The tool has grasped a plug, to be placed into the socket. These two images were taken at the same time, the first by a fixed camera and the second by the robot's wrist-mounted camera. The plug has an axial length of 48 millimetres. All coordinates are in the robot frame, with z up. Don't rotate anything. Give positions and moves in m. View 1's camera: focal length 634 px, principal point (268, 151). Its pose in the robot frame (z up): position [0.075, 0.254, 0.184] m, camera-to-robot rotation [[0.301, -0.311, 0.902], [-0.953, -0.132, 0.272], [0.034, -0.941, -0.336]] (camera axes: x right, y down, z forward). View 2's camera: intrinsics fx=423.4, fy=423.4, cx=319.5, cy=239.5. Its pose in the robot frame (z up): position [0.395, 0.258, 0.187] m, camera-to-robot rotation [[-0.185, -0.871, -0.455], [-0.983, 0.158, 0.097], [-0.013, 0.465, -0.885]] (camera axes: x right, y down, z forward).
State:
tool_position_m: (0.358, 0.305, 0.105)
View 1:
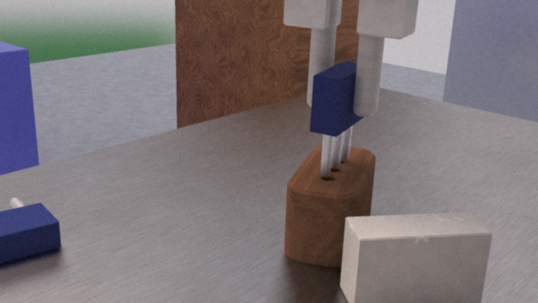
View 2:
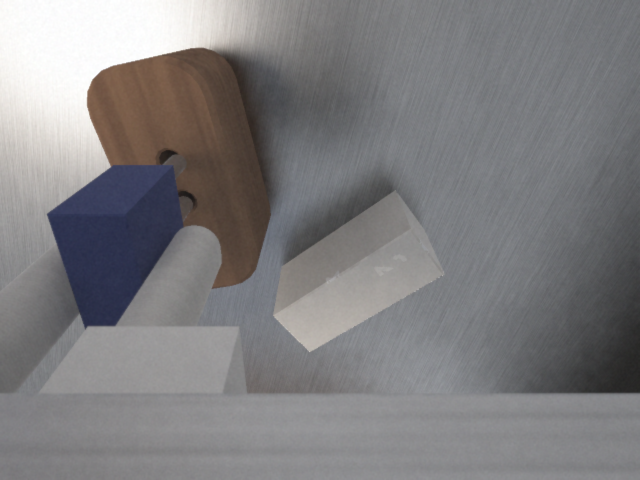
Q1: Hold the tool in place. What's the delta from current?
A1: (0.000, 0.000, 0.000)
